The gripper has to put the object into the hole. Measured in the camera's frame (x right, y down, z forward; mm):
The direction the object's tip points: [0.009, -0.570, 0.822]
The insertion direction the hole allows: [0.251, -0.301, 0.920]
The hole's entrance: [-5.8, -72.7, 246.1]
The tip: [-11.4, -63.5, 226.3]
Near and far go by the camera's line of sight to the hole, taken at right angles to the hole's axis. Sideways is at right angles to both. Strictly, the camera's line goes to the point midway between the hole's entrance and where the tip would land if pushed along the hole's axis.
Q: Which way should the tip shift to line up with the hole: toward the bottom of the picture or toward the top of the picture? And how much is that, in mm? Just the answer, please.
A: up, 2.5 mm
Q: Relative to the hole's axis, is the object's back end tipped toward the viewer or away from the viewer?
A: toward
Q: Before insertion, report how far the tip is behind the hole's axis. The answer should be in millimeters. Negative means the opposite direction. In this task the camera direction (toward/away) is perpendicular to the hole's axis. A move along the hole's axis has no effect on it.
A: +0.3
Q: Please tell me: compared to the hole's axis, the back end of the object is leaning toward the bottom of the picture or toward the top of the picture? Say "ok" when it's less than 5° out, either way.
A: down
